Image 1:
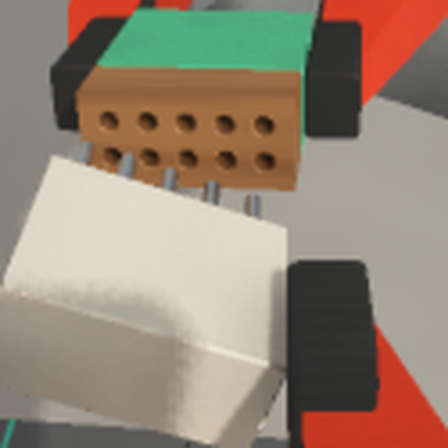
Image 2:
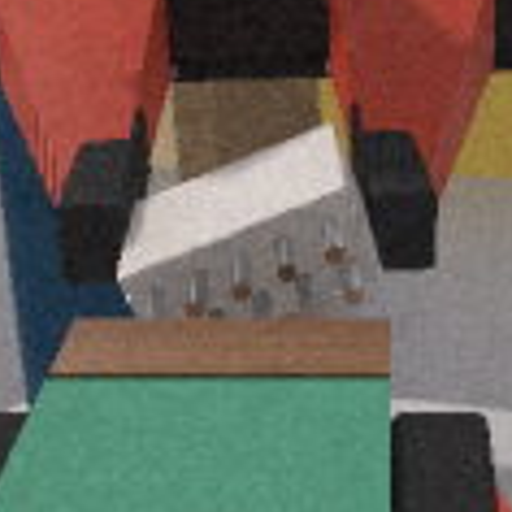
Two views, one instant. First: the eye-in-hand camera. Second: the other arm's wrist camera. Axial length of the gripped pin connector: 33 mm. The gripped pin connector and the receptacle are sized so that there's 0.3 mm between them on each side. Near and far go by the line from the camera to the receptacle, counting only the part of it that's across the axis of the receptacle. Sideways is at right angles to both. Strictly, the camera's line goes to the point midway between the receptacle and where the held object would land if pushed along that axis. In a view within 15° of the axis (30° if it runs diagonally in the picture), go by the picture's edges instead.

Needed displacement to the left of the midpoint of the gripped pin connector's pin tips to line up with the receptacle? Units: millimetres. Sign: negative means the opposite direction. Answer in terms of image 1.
0.0

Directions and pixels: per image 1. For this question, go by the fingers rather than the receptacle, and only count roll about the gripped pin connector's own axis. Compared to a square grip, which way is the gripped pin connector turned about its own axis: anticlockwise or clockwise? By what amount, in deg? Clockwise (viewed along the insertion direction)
21 deg clockwise

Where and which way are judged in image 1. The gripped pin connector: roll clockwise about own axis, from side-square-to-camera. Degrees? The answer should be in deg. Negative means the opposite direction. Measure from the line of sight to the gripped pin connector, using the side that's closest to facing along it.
8

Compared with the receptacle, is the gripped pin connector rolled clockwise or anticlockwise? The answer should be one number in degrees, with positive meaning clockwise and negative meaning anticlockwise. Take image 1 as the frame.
21

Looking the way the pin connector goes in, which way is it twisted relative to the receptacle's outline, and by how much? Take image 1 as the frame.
Clockwise, 21°

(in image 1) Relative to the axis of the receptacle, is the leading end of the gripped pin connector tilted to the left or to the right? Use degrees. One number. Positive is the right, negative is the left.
-6

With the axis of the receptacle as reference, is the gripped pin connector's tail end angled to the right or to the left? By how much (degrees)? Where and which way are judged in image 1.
6 deg right

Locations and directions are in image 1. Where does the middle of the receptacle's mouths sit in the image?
[186, 142]

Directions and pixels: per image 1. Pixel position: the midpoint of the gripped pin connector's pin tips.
[164, 192]

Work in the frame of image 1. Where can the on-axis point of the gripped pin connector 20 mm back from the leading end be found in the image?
[146, 292]

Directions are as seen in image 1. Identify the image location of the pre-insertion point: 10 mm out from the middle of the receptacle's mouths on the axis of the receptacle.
[171, 177]

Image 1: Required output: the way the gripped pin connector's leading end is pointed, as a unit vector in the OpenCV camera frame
[0.02, -0.49, 0.87]

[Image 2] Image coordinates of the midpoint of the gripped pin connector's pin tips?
[251, 312]

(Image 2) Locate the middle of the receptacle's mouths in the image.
[236, 382]

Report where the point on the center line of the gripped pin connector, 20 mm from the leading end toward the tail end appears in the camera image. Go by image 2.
[250, 240]

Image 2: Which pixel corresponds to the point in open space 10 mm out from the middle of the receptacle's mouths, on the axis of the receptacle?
[247, 331]

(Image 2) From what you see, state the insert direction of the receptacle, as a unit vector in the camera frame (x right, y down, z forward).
[0.00, 0.48, -0.88]

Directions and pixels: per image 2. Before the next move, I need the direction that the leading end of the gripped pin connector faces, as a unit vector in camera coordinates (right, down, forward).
[0.11, 0.45, -0.89]

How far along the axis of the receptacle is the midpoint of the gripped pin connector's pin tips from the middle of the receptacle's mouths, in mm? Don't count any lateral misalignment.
13.9 mm

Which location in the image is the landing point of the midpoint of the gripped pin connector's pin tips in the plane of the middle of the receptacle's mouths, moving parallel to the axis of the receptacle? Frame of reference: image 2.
[237, 382]

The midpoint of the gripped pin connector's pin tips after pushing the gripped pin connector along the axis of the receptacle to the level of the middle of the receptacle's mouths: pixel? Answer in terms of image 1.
[186, 142]
